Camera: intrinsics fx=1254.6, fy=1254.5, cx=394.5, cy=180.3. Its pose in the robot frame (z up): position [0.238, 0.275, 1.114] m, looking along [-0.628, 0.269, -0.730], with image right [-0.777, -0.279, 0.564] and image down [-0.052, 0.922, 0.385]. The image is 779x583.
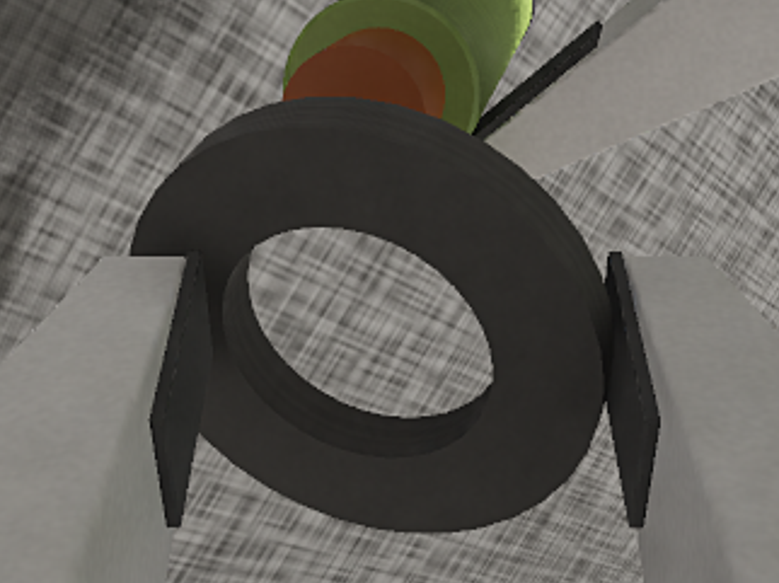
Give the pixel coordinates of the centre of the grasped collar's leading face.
x=374, y=310
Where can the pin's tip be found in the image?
x=352, y=119
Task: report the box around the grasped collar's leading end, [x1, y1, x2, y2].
[157, 94, 613, 490]
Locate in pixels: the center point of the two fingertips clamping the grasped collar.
x=404, y=302
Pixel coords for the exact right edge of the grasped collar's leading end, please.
x=615, y=348
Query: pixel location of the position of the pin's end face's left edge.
x=280, y=117
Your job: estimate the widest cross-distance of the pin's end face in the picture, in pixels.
148 px
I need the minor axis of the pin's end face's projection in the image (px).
142 px
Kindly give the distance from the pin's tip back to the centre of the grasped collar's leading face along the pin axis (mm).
20.8 mm
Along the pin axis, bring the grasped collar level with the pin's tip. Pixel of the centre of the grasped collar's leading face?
x=411, y=241
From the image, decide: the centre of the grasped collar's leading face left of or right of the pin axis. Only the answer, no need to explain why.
Right
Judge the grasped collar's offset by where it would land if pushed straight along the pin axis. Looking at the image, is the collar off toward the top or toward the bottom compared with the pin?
It's off toward the bottom of the image.
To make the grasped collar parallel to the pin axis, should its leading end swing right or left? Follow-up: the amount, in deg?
Left, 9°
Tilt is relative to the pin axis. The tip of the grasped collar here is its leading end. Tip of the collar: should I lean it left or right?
Left.
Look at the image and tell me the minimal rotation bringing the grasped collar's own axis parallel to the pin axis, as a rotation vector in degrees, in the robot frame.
[14, -4, -14]
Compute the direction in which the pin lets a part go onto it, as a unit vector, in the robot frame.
[-0.72, 0.00, -0.70]
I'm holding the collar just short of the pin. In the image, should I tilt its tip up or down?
Down
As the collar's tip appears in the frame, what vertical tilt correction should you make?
Tip tilted down
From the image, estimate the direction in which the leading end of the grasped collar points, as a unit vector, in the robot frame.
[-0.72, -0.33, -0.61]
